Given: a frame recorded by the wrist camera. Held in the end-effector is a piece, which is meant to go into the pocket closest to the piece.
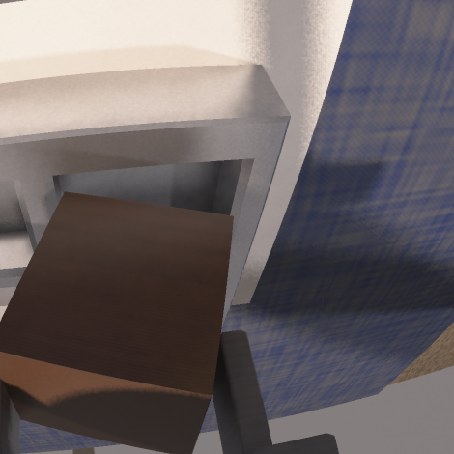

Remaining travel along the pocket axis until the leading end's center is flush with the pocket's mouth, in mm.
9.8 mm
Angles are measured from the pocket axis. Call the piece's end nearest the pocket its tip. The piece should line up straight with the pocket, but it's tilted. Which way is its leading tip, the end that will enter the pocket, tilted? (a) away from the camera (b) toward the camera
a
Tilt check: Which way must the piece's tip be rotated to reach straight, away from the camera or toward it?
The tip must be rotated 12° toward the camera.
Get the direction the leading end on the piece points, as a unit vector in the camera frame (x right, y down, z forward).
[0.24, -0.69, 0.68]
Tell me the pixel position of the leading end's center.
[145, 248]
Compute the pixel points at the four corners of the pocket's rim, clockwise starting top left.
[52, 181], [245, 165], [223, 252], [69, 268]
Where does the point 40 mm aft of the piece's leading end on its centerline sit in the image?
[104, 391]
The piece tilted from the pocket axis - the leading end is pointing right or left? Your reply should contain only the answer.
Right
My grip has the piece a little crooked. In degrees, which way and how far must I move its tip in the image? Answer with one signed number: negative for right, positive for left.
18°
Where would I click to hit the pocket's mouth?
[149, 221]
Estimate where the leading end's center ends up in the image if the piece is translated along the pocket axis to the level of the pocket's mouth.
[140, 218]
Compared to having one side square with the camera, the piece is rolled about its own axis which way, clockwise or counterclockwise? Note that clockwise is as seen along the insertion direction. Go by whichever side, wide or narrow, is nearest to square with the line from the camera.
Counterclockwise
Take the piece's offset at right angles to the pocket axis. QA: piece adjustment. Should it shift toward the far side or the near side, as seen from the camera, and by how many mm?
Far side, 1.9 mm
